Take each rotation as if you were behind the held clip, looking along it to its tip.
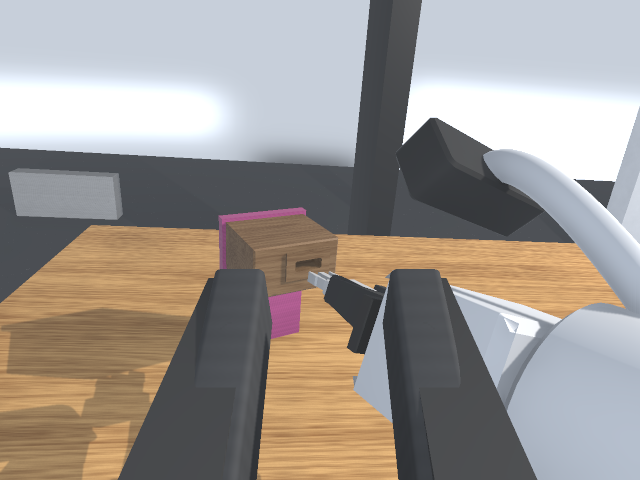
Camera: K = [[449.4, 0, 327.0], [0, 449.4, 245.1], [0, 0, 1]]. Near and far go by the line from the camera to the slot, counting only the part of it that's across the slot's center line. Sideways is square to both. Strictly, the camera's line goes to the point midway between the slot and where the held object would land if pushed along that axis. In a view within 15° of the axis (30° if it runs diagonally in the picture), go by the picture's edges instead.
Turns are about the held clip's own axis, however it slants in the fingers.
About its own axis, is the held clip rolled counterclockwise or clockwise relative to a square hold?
Counterclockwise
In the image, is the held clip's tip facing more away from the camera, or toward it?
Away
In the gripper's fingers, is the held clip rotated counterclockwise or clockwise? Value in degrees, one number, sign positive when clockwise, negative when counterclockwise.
-11
